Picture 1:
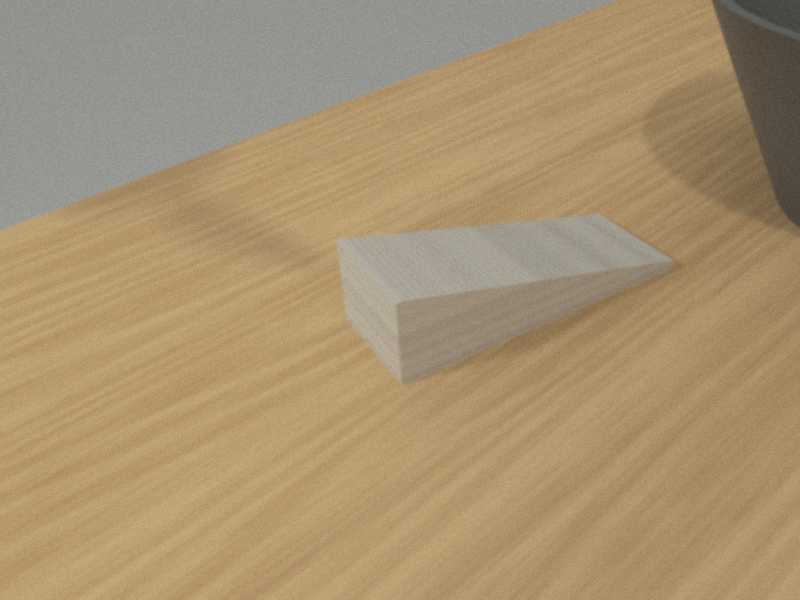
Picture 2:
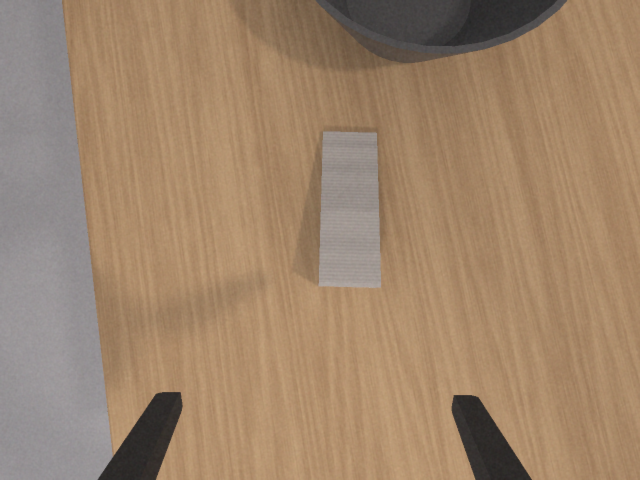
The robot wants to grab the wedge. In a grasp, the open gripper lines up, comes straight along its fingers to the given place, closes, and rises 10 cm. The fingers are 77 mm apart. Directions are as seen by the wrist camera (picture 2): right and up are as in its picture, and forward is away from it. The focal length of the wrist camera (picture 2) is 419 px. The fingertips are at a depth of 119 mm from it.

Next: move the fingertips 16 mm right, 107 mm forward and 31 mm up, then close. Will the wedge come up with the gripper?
Yes.

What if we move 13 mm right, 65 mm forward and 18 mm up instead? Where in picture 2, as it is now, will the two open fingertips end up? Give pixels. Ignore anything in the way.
(260, 302) and (435, 303)

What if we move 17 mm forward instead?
(199, 379) and (435, 381)
